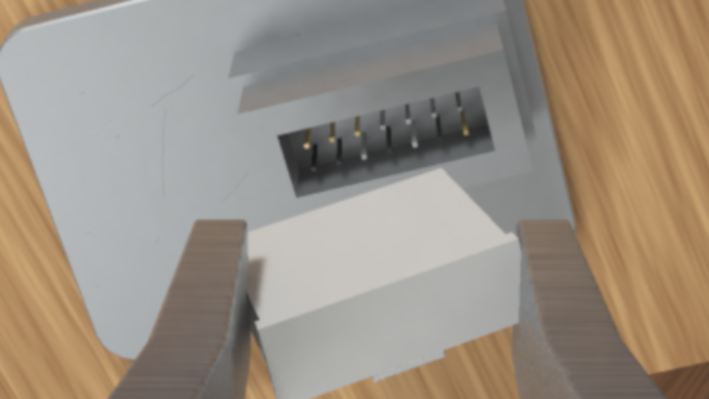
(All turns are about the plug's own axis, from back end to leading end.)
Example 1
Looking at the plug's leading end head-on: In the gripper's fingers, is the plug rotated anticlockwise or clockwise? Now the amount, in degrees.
13 degrees clockwise
